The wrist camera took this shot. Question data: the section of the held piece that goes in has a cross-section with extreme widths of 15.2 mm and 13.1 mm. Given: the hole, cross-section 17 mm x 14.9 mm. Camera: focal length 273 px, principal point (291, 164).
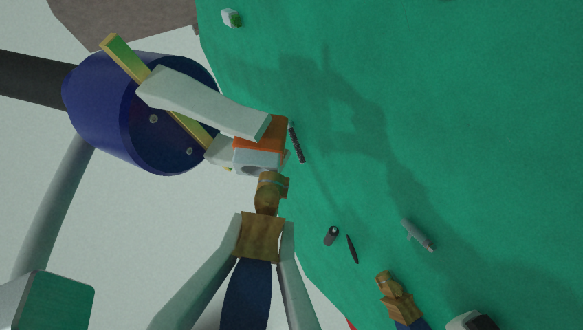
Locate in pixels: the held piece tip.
(272, 175)
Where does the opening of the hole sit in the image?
(256, 171)
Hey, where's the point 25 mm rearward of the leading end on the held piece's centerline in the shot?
(263, 226)
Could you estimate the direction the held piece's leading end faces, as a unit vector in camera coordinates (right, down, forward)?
[0.14, -0.92, 0.37]
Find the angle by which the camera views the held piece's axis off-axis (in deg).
71
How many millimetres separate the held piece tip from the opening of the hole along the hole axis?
2 mm
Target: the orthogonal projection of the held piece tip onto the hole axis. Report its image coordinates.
(255, 175)
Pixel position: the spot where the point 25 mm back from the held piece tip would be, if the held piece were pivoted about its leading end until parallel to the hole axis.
(265, 226)
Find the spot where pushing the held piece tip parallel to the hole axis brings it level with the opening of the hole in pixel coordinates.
(273, 172)
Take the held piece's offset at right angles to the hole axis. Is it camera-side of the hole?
Yes.
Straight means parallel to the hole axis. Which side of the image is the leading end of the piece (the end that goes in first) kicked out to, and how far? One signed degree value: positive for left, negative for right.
-2°
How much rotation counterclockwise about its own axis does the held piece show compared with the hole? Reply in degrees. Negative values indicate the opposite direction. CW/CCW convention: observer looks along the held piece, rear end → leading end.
0
